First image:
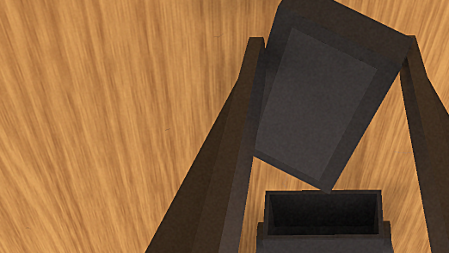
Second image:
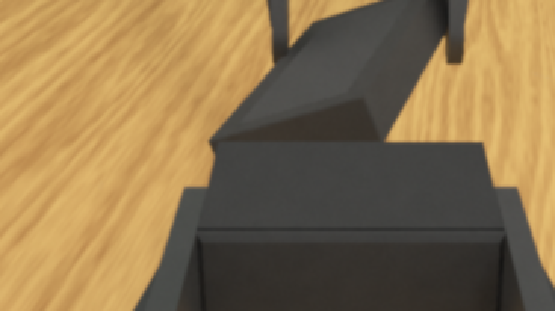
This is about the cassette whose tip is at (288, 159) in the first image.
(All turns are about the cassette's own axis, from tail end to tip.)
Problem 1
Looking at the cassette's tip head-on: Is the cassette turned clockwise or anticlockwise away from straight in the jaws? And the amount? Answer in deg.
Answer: 23° anticlockwise
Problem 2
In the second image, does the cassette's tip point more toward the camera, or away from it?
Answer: toward
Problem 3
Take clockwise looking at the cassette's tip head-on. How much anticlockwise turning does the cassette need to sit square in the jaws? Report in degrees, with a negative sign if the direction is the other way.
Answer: -23
